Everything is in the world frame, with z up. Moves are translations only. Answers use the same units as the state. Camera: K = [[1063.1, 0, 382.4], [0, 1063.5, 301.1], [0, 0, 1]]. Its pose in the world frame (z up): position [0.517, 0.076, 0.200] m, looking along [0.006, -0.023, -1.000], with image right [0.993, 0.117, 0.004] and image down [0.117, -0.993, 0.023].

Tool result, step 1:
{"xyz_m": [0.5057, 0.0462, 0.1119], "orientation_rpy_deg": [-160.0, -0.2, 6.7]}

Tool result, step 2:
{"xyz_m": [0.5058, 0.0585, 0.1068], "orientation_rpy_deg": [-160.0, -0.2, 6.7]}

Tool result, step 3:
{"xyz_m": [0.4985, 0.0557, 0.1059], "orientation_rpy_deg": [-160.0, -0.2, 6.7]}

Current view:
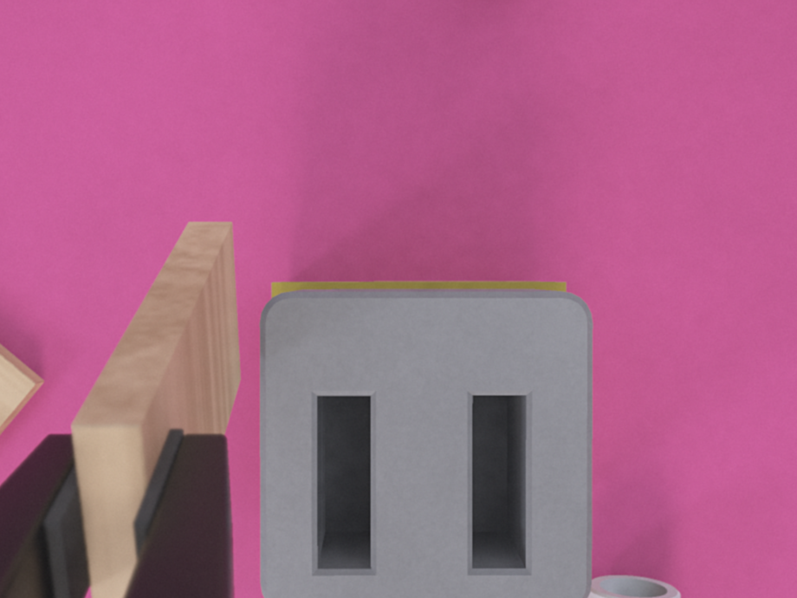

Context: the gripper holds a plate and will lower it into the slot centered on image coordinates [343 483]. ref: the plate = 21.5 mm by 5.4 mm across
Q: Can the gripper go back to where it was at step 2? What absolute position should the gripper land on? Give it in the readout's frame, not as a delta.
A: [0.5058, 0.0585, 0.1068]

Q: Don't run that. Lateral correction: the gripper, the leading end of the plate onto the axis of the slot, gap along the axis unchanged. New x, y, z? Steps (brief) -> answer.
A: Now at [0.4985, 0.0557, 0.1059]
Move by [0.0189, -0.0222, 0.0000]
x: 0.4985 + 0.0189 = 0.5174
y: 0.0557 - 0.0222 = 0.0335
z: 0.1059 + 0.0000 = 0.1059
So: [0.5174, 0.0335, 0.1059]
